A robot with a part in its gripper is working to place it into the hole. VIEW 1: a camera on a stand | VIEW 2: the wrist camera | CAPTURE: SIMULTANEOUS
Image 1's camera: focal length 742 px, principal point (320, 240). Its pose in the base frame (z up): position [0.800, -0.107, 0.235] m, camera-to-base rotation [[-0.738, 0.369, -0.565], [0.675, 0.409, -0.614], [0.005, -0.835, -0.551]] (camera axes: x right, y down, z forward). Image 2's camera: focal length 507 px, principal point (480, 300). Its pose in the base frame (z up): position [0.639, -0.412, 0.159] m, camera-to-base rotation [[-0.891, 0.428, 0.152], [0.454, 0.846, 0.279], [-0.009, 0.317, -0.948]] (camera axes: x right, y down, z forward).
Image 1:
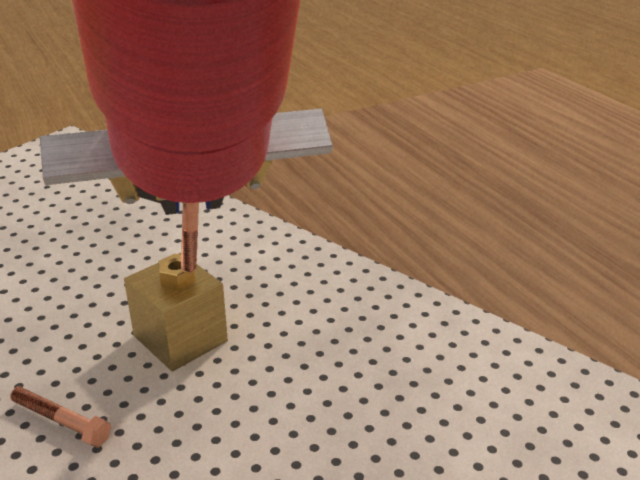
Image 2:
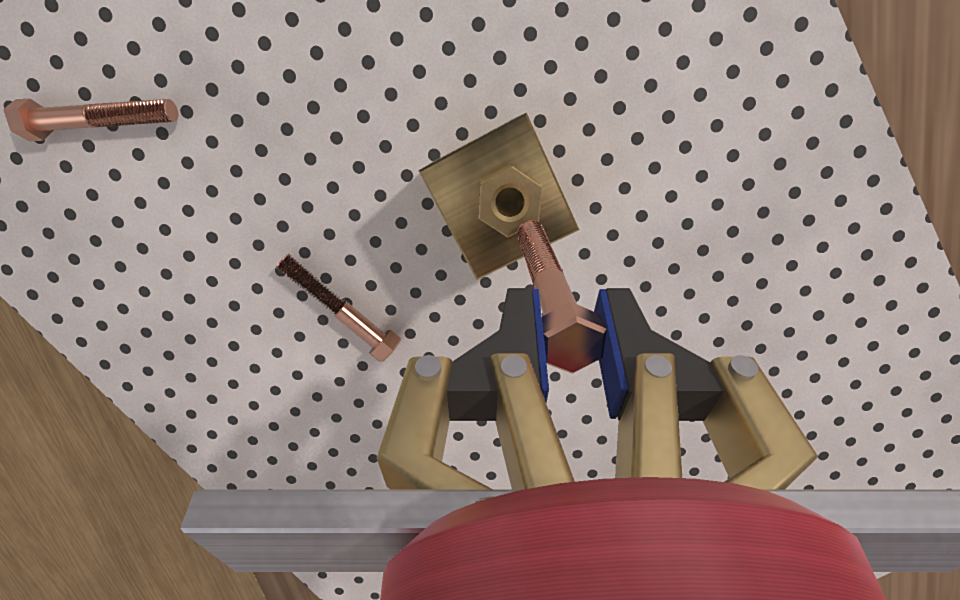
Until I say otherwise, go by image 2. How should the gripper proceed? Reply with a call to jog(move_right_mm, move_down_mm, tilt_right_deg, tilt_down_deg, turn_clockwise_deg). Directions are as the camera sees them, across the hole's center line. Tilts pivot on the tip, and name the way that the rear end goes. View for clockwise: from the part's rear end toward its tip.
jog(-5.9, -8.2, -5, -13, 0)
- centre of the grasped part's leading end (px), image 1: (188, 267)
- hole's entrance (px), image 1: (175, 263)
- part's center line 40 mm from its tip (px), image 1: (190, 210)
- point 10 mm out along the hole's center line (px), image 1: (173, 248)
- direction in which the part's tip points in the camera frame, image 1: [-0.14, 0.70, 0.70]
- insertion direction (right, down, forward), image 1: [0.00, 0.83, 0.55]
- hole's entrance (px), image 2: (510, 202)
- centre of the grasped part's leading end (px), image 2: (530, 232)
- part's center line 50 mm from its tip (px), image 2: (568, 331)
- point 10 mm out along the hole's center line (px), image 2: (511, 207)
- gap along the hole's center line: 2.3 mm
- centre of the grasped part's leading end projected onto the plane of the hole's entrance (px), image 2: (529, 230)
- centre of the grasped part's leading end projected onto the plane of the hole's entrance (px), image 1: (189, 271)
